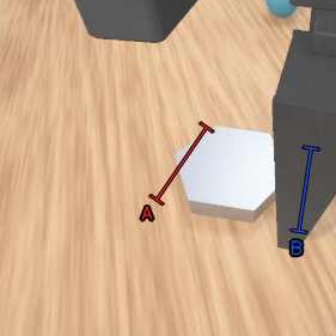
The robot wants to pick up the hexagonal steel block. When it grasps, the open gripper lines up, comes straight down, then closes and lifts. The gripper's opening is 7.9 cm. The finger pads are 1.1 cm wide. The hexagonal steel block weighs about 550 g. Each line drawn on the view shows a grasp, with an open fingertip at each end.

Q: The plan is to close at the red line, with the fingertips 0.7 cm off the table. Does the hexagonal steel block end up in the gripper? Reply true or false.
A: false
